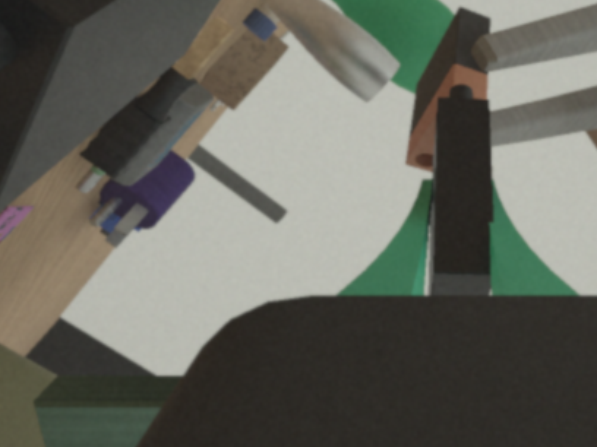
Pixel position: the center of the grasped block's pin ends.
(457, 123)
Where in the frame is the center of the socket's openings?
(443, 135)
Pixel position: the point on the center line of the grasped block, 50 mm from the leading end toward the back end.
(457, 283)
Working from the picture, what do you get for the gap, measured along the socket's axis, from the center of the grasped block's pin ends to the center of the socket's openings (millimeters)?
2 mm
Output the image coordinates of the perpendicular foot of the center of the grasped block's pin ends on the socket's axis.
(442, 141)
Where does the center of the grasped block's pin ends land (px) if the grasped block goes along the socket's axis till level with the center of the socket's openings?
(457, 117)
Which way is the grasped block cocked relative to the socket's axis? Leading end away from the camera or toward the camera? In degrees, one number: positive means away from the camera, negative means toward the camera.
-1
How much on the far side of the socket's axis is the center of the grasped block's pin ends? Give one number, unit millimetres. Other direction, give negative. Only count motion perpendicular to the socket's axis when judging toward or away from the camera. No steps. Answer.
-9
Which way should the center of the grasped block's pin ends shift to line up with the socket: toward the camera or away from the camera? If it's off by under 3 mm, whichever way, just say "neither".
Away
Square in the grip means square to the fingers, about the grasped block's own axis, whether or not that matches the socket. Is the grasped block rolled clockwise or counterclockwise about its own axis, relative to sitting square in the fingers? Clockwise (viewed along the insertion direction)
Clockwise
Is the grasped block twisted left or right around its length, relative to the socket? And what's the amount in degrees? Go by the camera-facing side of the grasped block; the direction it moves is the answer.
Left, 19°
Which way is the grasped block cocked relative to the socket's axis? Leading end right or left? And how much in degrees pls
Left, 4°
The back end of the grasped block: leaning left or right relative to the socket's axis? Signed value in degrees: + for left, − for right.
-4
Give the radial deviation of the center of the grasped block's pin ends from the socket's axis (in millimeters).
10 mm
